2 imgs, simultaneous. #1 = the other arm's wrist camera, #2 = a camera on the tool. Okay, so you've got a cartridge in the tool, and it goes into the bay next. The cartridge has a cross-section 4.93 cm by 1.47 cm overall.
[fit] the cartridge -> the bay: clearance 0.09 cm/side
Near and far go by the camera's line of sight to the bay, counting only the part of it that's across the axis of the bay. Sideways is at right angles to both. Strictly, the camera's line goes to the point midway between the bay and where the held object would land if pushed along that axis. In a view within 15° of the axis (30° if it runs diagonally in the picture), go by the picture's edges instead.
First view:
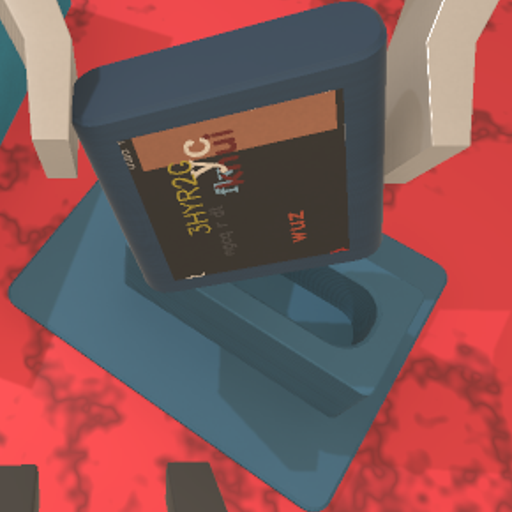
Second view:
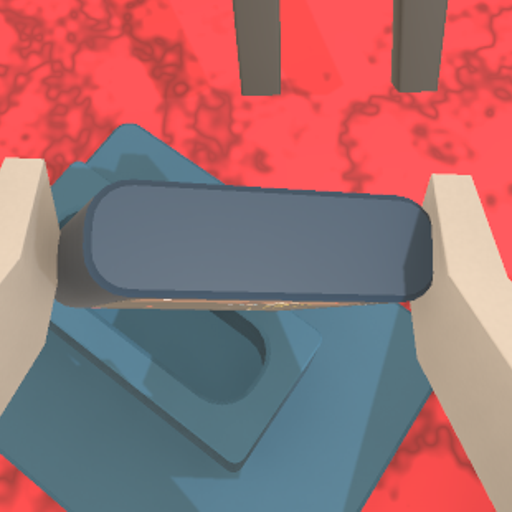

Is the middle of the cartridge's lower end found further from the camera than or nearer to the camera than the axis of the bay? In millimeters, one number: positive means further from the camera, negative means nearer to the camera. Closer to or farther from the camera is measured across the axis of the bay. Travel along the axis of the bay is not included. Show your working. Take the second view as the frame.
The second view: bottom at (179, 269), bay at (150, 299)
The first view: bottom at (256, 251), bay at (271, 266)
Let g be the gap along the axis, d the offset away from the second view's camera, and s the offset to the right in the second view
s ≈ 6.6 mm
In the second view it looks 3.6 mm out along the axis: 0.26 g + 0.96 d - 0.07 s = 3.6
In the first view it looks 1.6 mm out along the axis: 0.46 g - 0.62 d - 0.64 s = 1.6
Solving: g = 13.5 mm, d = 0.6 mm
Answer: 0.6

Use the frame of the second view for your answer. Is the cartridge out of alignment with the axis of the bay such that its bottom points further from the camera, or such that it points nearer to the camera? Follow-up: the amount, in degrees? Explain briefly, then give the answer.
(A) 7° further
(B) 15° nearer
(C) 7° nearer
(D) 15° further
Bottom at (179, 269)
50 mm back along its center line: (271, 242)
If it were straight, that would be at (162, 162)
The difference has a component of 95.1 px nearer to the camera
At about 7.13 px/mm, that's 95.1 / 7.13 = 13.3 mm
Its top leans asin(13.3 / 50) = 15° that way, so its bottom points further from the camera
Answer: D

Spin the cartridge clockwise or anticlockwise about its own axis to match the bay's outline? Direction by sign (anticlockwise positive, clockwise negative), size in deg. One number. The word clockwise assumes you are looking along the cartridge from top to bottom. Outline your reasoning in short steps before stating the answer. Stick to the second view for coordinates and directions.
Across its bottom, its midline runs from (178, 304) to (179, 234)
Matched to the bay, that would run from (157, 296) to (199, 242)
So it's rolled about 38° anticlockwise
Answer: -38

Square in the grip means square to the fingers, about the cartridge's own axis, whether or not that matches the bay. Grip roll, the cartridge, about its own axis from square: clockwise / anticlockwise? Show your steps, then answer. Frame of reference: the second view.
Across its bottom, its midline runs from (178, 304) to (179, 234)
Square in the fingers, that would run from (177, 304) to (181, 234)
So it's rolled about 2° anticlockwise
Answer: anticlockwise

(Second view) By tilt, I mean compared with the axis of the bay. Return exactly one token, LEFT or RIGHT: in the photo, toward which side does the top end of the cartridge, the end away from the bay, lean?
RIGHT

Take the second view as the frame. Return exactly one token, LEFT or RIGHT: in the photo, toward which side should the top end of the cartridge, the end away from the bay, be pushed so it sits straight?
LEFT
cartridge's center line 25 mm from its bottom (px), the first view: (239, 172)
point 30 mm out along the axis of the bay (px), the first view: (305, 203)
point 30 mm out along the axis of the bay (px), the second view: (137, 254)
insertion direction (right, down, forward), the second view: [-0.01, 0.46, 0.89]
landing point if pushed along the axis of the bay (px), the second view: (182, 288)
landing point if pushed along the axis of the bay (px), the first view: (245, 276)

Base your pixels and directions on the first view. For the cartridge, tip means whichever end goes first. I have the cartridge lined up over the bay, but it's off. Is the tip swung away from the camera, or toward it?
Toward the camera.

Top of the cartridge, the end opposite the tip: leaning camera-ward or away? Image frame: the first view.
Away
